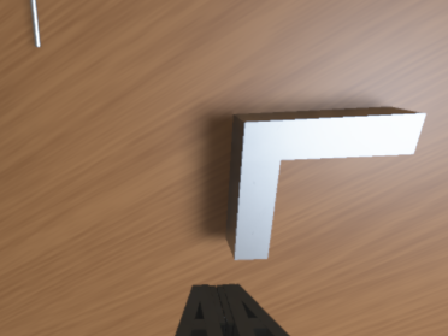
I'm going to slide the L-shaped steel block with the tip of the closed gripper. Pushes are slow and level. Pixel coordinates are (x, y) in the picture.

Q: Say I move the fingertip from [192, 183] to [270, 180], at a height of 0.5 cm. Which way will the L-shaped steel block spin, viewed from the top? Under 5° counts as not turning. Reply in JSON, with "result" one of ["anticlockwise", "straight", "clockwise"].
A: {"result": "anticlockwise"}
